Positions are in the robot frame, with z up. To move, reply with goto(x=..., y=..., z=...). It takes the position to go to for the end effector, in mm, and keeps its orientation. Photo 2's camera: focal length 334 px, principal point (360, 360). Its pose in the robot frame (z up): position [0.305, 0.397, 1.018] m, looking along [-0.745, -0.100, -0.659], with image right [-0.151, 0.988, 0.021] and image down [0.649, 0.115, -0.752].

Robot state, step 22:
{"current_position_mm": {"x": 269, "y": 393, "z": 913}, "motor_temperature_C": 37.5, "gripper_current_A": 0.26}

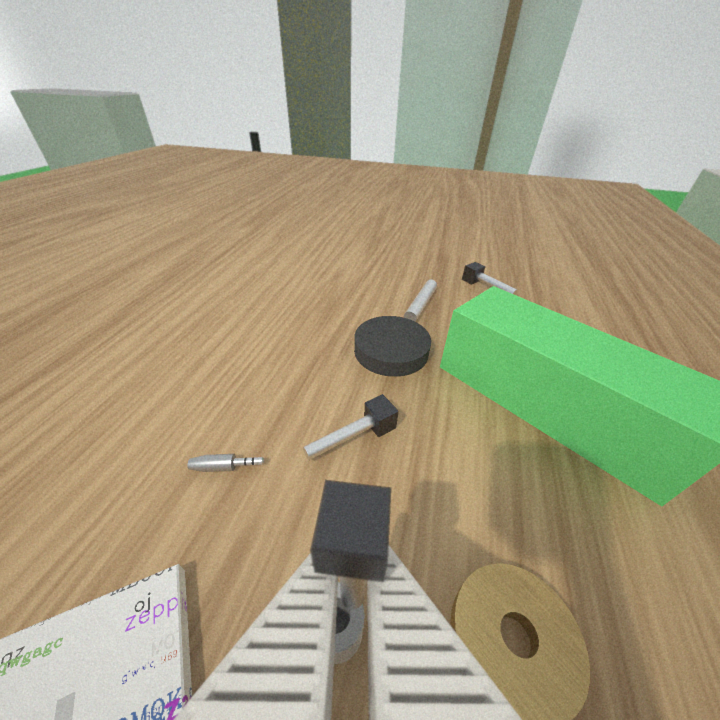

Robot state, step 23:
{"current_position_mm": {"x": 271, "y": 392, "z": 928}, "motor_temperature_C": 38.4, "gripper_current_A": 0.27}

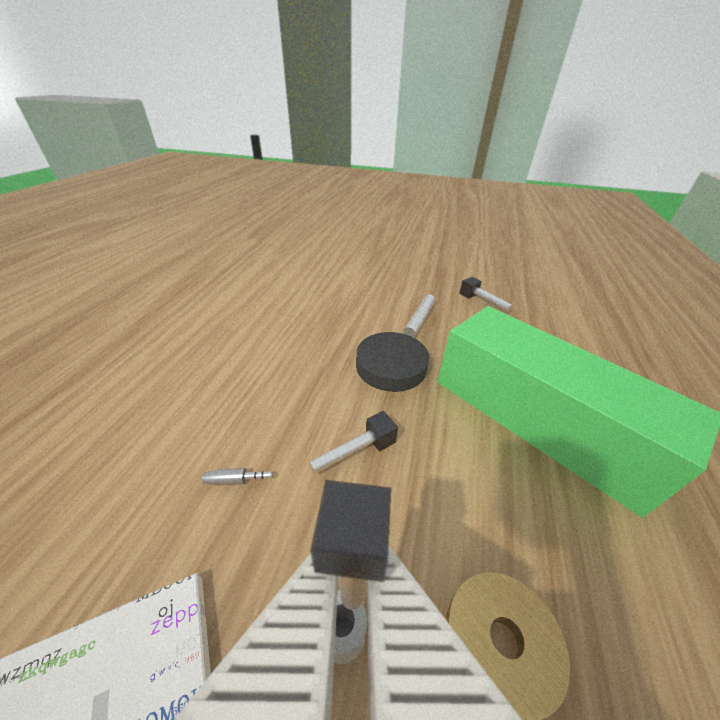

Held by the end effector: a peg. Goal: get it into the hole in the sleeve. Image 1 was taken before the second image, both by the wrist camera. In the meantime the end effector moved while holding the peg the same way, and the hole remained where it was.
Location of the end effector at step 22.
{"x": 269, "y": 393, "z": 913}

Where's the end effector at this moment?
{"x": 271, "y": 392, "z": 928}

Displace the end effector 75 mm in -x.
goto(x=196, y=392, z=928)
